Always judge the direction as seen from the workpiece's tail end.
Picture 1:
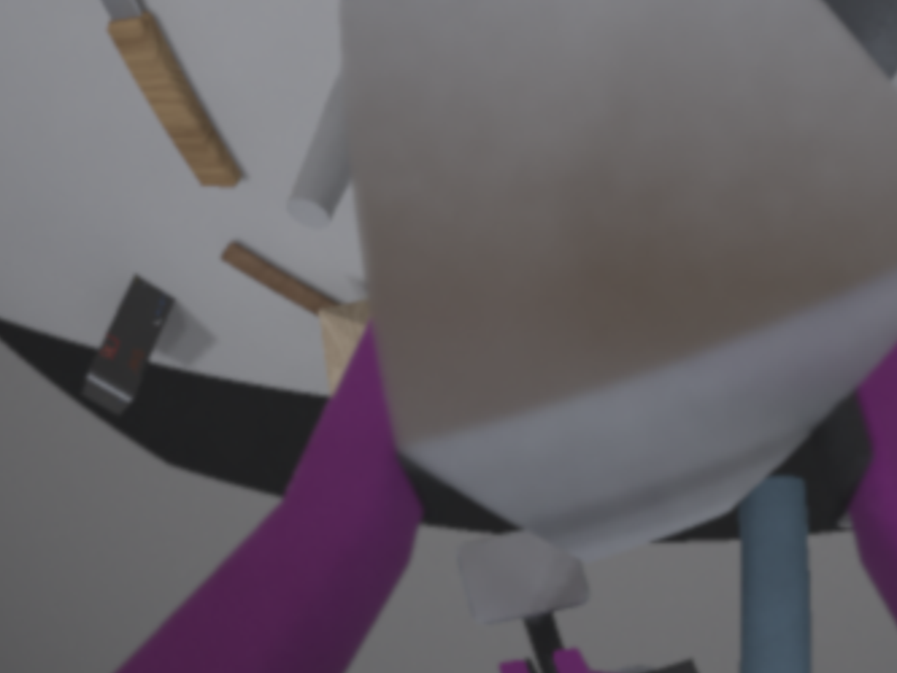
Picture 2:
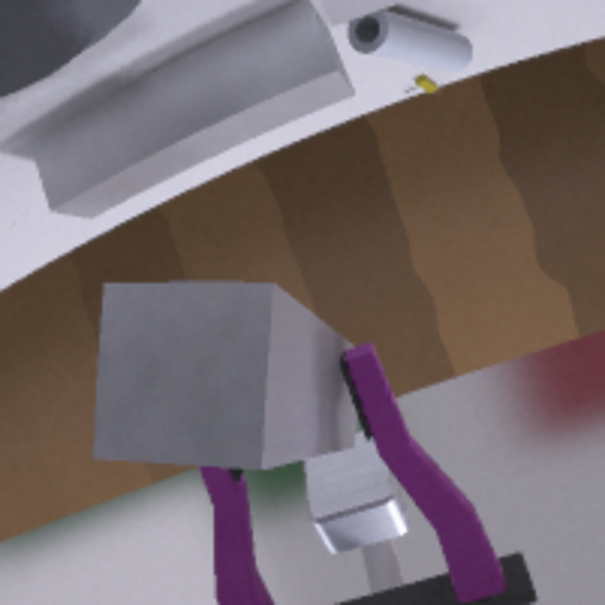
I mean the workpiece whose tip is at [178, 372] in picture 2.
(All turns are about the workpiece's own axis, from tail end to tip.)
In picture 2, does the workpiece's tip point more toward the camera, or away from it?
toward

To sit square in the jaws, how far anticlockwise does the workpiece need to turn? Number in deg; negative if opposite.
-21
